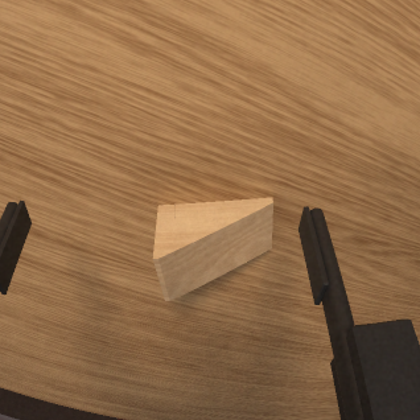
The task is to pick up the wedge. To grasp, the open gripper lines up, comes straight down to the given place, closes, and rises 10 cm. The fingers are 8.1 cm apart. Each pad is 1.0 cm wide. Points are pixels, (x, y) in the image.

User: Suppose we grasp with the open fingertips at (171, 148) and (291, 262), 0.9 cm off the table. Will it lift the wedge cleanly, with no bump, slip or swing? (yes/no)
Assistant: no
